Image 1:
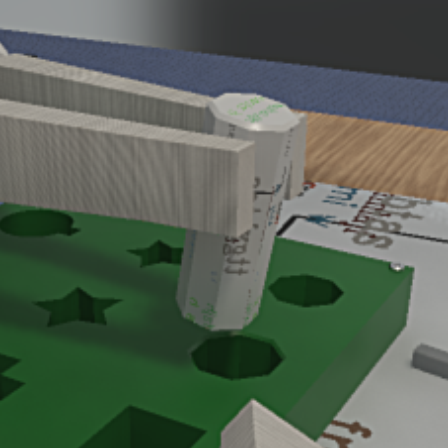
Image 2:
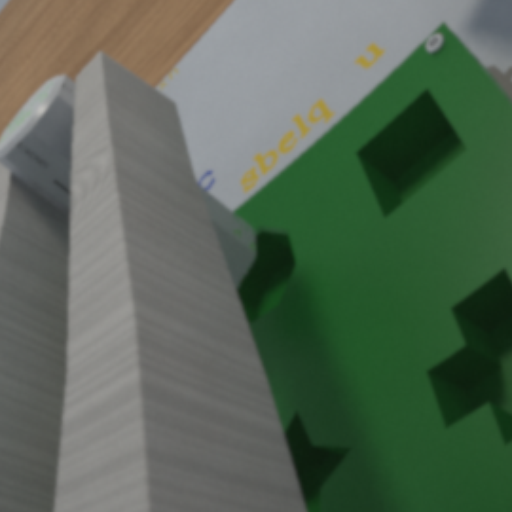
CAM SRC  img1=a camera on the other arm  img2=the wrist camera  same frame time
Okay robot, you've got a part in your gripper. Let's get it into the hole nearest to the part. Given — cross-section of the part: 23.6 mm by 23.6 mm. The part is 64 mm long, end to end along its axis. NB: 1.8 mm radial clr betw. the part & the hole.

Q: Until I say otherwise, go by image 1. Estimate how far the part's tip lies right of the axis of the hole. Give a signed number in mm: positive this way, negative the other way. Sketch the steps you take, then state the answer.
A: Tip at (215, 310), hole at (236, 354)
Gap along the axis ≈ 14.5 mm
Pushed straight in, it lands at (214, 351)
Its miss has a component of 21.6 px left
Scale that way ≈ 3.16 px/mm
Offset = 21.6 / 3.16 = 6.8 mm
Answer: -6.8
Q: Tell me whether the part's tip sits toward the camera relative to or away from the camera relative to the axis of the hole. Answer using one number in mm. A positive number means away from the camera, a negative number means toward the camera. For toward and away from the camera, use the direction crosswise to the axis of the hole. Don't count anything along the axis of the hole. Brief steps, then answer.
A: Image 1: tip at (215, 310), hole at (236, 354)
Image 2: tip at (223, 269), hole at (252, 275)
Let g be the gap along the axis, d the offset away from image 1's camera, and s the offset to the right in image 1
s ≈ -6.8 mm
In image 1 it looks 13.2 mm out along the axis: 0.87 g + 0.5 d + 0.01 s = 13.2
In image 2 it looks 2.3 mm across the axis (down is positive): 0.99 d - 0.12 s = 2.3
Solving: g = 14.4 mm, d = 1.5 mm
Answer: 1.5
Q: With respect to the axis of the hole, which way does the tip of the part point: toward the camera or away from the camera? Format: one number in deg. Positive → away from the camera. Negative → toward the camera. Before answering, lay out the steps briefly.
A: If it were straight, the part would be seen about 63° from end-on
It's seen about 58° from end-on
Its back end leans 63 - 58 = 5° toward the camera, so its tip points away from the camera
Answer: 5
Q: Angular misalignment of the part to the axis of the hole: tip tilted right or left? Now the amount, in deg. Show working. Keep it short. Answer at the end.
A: Tip at (215, 310)
50 mm back along its center line: (244, 159)
If it were straight, that would be at (219, 150)
The difference has a component of 25.0 px right
At about 3.6 px/mm, that's 25.0 / 3.6 = 6.9 mm
Its back end leans asin(6.9 / 50) = 8° that way, so its tip points left
Answer: 8° left
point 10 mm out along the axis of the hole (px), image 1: (237, 326)
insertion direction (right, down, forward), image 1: [-0.03, 0.87, 0.49]
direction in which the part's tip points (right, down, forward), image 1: [-0.17, 0.80, 0.57]
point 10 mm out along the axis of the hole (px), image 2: (227, 261)
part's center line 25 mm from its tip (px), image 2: (152, 214)
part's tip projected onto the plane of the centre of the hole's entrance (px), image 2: (261, 290)
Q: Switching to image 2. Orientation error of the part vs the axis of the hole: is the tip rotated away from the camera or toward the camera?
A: toward
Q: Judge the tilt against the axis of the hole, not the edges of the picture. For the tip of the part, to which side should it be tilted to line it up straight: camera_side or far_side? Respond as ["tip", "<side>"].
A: ["tip", "far_side"]
